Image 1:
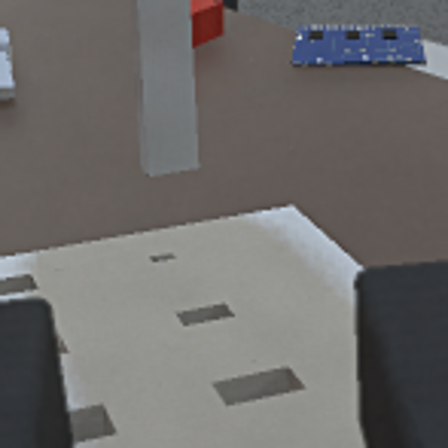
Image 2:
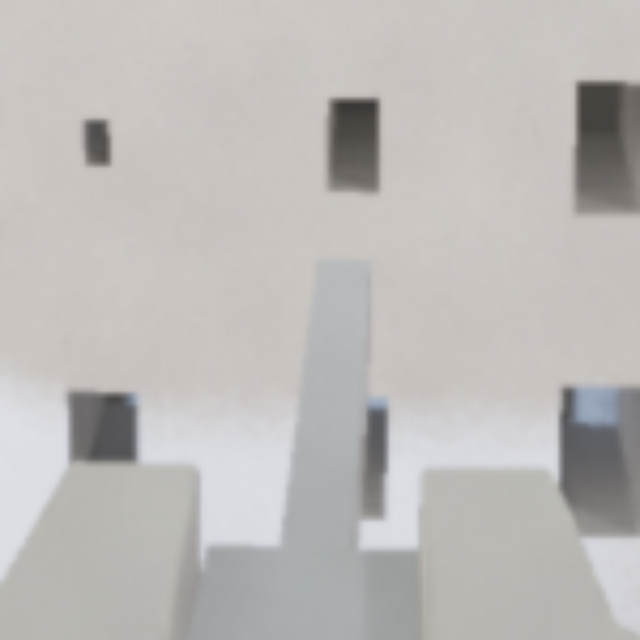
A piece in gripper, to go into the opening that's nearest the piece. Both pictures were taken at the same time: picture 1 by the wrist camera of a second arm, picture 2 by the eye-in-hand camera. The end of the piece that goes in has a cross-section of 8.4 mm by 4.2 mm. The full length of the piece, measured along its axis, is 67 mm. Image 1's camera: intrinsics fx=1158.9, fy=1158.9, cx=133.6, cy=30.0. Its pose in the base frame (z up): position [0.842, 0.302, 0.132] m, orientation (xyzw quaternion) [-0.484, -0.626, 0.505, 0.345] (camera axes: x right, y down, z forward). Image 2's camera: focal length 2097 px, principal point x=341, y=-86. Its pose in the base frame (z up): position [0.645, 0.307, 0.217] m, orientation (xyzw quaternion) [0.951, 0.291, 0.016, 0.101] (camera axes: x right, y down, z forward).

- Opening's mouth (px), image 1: x=204, y=314
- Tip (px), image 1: x=169, y=168
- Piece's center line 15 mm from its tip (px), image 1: x=164, y=77
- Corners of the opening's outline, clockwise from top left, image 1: x=175, y=313, x=225, y=303, x=235, y=315, x=184, y=326
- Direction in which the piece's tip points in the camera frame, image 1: [0.06, 0.97, 0.24]
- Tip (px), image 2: x=343, y=309
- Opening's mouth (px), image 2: x=353, y=145
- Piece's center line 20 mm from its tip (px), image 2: x=333, y=423
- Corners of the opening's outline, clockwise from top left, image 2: x=327, y=97, x=379, y=98, x=379, y=193, x=327, y=192
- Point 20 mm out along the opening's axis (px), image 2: x=347, y=223
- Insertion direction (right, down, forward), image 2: [0.03, -0.20, 0.98]
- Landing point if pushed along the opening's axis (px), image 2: x=351, y=195
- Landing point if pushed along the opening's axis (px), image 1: x=177, y=319

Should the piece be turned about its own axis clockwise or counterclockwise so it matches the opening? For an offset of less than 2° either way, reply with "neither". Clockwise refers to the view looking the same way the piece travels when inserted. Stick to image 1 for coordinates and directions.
neither

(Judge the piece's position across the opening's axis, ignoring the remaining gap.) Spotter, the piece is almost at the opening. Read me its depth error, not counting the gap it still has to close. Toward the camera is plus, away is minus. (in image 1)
+1.3 mm

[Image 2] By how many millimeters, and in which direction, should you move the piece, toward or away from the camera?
4.7 mm toward the camera

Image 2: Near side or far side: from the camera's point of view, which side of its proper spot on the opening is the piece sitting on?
Far side
